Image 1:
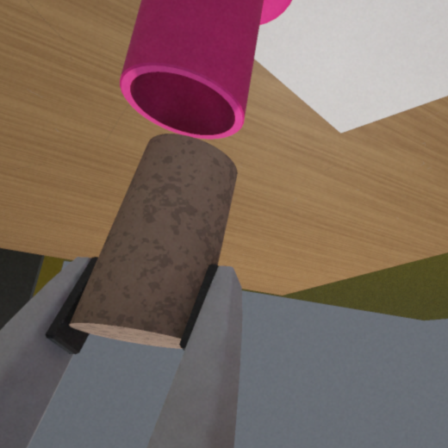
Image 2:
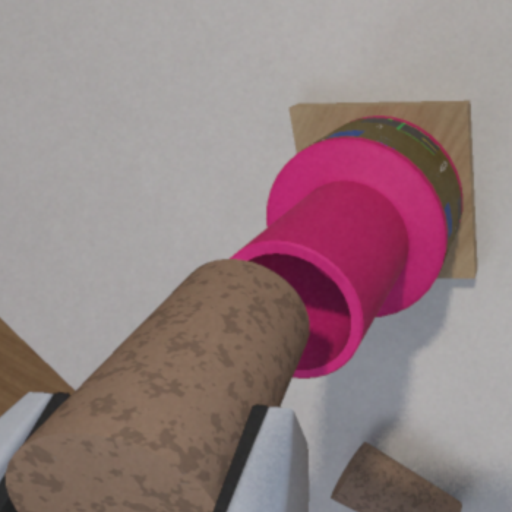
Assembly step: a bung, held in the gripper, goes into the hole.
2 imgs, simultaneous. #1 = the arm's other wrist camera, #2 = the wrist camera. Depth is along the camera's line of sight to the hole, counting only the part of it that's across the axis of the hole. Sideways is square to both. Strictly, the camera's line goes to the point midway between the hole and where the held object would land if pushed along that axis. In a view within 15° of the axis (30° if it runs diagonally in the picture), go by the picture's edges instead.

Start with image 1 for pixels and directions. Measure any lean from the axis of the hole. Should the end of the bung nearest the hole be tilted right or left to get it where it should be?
left
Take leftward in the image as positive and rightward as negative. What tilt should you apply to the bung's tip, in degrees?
5°
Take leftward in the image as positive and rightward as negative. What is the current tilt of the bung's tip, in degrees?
-5°
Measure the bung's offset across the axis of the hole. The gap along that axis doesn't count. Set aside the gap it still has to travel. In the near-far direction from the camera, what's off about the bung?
It's too far from the camera.
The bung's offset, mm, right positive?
4.2 mm
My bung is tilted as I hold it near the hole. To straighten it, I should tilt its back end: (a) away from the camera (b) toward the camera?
a
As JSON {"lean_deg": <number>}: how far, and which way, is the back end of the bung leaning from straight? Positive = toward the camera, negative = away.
{"lean_deg": 5}
